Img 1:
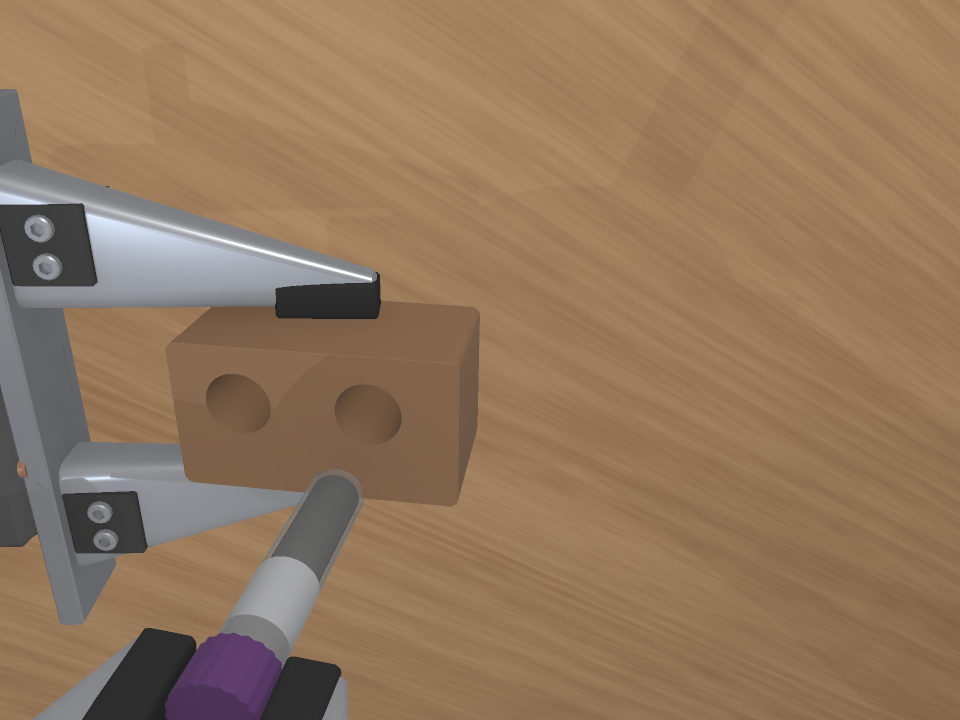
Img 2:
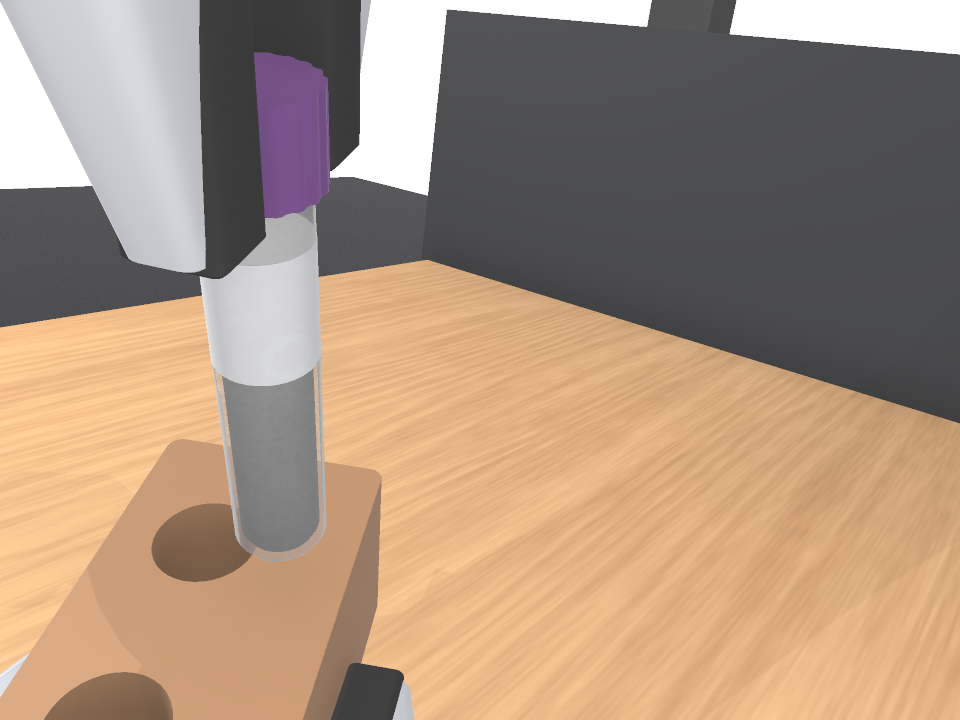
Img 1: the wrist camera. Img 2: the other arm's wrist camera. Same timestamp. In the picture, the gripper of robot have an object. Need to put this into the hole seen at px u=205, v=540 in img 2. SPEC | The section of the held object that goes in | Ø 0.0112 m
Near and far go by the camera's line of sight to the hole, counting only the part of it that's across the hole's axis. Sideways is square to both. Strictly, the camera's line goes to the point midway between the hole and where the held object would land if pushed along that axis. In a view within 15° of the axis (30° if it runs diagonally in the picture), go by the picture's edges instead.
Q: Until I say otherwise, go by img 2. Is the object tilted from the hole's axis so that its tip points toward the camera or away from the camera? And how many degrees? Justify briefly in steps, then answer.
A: If it were straight, the object would be seen about 42° from end-on
It's seen about 41° from end-on
Its rear end leans 42 - 41 = 1° toward the camera, so its tip points away from the camera
=> Away, 1°
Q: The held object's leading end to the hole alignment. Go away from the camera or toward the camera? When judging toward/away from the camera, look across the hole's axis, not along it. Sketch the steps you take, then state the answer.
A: Img 2: tip at [281, 529], hole at [205, 540]
Img 1: tip at [338, 490], hole at [368, 414]
Let g be the gap along the axis, d the offset away from img 2's camera, and s the offset to the right in img 2
s ≈ 9.6 mm
In img 2 it looks -0.5 mm out along the axis: 0.68 g + 0.74 d - 0.04 s = -0.5
In img 1 it looks 16.2 mm out along the axis: 0.54 g - 0.65 d + 0.53 s = 16.2
Solving: g = 9.7 mm, d = -9.1 mm
=> Away
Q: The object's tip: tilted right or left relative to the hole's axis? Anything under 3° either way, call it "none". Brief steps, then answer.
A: Tip at [281, 529]
30 mm back along its center line: [265, 337]
If it were straight, that would be at [267, 333]
The difference has a component of 3.3 px left
At about 9.84 px/mm, that's 3.3 / 9.84 = 0.3 mm
Its rear end leans asin(0.3 / 30) = 1° that way, so its tip points right
=> none
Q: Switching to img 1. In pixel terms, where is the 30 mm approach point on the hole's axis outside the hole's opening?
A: [323, 498]
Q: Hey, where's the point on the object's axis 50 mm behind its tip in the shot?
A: [233, 681]
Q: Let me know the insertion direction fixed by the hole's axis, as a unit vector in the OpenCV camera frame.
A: [0.13, -0.42, 0.90]
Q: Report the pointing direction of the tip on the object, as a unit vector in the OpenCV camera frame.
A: [0.16, -0.42, 0.90]
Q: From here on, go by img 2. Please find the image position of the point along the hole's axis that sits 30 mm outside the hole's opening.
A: [179, 366]
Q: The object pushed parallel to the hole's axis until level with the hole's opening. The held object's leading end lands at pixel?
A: [284, 578]
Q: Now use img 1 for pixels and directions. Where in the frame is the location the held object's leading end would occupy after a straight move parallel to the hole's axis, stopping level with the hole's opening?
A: [351, 465]
